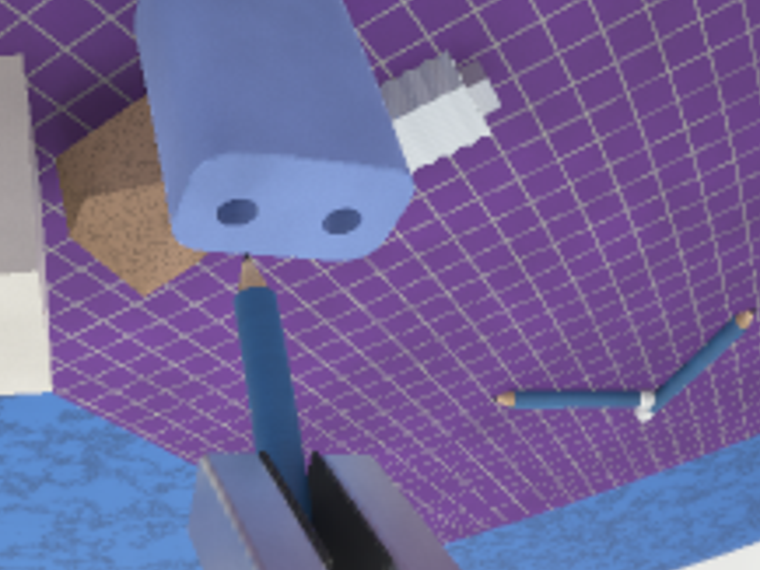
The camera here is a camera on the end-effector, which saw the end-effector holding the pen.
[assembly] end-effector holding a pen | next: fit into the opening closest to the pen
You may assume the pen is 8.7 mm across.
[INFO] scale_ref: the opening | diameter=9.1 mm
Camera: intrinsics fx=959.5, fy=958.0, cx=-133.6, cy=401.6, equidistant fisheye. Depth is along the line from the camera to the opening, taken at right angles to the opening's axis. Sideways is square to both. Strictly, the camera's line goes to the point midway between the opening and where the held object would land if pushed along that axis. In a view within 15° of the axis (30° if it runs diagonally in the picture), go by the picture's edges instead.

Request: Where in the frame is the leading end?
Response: [246, 253]
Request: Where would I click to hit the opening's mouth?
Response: [237, 212]
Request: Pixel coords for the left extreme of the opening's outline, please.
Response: [216, 216]
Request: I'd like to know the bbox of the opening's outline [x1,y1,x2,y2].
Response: [216, 198, 258, 226]
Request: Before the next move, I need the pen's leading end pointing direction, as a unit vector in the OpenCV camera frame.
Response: [0.07, -0.87, 0.49]
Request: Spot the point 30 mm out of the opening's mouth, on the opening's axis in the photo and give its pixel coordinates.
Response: [261, 337]
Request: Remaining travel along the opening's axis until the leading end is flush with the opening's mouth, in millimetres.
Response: 10.6 mm
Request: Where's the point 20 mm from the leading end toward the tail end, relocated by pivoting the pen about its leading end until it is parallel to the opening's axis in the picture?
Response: [262, 339]
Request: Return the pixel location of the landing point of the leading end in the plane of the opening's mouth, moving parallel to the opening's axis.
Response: [237, 212]
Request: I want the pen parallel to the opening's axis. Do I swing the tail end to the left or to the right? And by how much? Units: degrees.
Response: 0°
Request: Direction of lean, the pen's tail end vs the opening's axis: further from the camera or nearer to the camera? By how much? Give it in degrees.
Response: 2° nearer
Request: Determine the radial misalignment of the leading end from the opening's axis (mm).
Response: 0.1
